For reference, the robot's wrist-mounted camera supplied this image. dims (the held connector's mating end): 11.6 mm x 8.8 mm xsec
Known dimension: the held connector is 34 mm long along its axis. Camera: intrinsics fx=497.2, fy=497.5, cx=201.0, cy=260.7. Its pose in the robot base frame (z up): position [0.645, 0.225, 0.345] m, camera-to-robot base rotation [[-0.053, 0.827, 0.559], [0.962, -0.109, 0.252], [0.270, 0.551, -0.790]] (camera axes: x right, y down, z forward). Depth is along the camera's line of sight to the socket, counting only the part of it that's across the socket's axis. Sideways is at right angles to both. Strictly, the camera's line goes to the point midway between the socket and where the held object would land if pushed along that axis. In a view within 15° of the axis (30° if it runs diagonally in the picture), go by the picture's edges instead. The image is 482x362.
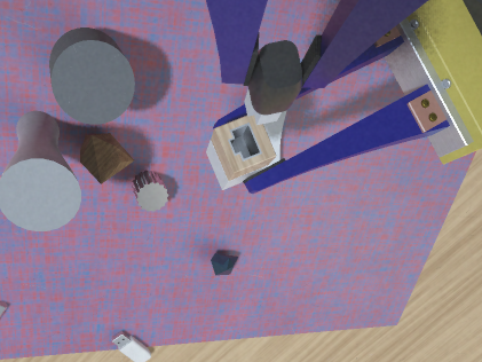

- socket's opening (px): (245, 141)
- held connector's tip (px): (262, 105)
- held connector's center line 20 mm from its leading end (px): (272, 83)
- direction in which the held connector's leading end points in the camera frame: [-0.01, -0.01, 1.00]
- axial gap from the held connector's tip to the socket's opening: 44 mm
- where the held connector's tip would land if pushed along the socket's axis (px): (240, 143)
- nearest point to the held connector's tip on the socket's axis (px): (269, 103)
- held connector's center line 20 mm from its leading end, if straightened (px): (277, 80)
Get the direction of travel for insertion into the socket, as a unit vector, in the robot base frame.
[0.60, 0.17, -0.78]
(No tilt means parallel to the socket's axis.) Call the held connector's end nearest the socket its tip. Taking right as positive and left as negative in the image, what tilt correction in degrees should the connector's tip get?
-2°
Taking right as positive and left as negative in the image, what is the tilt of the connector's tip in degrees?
2°
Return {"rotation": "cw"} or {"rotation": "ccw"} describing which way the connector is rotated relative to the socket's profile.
{"rotation": "cw"}
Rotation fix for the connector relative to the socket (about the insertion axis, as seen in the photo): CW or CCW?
CCW
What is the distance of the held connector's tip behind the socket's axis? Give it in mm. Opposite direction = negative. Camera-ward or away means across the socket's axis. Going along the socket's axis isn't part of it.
-2
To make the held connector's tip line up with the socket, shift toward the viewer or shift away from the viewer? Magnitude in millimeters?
away, 2 mm
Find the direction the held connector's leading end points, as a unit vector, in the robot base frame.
[0.55, 0.24, -0.80]
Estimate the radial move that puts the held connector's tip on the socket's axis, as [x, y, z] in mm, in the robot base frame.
[-0.7, 2.3, 0.0]
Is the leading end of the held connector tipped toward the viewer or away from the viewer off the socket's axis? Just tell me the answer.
away
